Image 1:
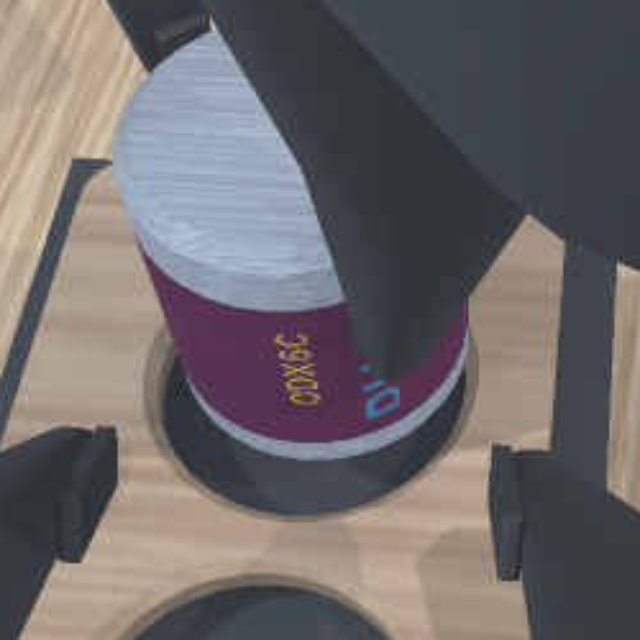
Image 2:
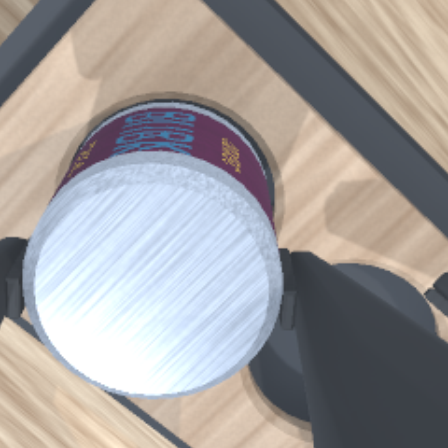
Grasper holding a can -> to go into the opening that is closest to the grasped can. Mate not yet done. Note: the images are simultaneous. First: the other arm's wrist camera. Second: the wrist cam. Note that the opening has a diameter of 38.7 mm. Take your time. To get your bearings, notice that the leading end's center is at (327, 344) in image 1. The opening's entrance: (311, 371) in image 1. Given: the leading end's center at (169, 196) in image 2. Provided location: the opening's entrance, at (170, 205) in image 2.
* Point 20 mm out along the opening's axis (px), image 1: (290, 275)
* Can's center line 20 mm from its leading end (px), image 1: (308, 243)
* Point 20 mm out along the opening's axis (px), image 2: (163, 247)
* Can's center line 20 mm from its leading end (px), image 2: (162, 238)
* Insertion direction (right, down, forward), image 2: [-0.05, -0.34, 0.94]
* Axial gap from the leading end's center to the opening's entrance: 3.5 mm
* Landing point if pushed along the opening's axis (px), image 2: (170, 189)
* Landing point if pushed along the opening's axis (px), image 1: (330, 359)
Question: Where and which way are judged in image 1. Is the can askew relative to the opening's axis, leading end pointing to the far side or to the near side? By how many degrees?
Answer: 0.0°
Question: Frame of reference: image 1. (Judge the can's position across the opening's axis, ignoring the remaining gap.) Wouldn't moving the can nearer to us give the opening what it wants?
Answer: Yes
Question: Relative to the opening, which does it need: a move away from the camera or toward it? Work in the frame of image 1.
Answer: toward
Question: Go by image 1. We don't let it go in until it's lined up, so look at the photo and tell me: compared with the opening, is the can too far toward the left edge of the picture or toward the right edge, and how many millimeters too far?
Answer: Toward the right edge, 2.7 mm
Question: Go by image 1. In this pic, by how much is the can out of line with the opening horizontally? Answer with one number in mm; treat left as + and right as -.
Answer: -2.7 mm
